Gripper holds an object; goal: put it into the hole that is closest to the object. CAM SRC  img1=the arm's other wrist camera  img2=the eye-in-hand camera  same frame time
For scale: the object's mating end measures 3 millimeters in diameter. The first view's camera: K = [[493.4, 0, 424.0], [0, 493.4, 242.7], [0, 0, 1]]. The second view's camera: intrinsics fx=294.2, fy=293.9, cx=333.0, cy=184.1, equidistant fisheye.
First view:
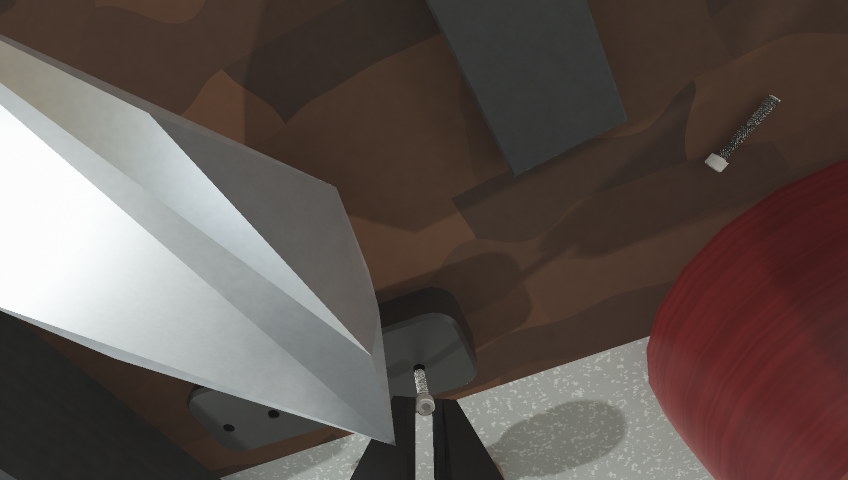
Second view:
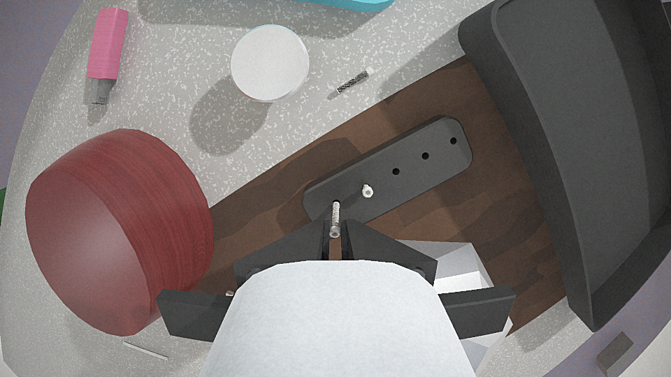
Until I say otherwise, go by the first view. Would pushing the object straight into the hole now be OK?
Not yet. Tilt the object's back end 4 degrees to the left and 20 degrees away from the viewer, pivoting on its tip. Then push it straight in.
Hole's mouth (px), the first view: (419, 369)
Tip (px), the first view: (419, 373)
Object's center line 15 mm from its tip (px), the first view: (423, 398)
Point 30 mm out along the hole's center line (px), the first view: (419, 459)
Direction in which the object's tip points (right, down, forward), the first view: [-0.09, -0.17, 0.98]
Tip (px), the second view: (336, 203)
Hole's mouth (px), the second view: (336, 203)
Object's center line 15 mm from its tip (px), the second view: (335, 226)
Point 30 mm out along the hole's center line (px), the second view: (336, 229)
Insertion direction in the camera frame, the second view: [0.00, -0.28, 0.96]
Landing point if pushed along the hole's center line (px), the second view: (336, 202)
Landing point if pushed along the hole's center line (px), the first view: (419, 369)
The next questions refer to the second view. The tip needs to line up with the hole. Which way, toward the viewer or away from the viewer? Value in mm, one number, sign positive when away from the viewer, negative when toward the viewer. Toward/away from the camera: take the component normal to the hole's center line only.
0.2
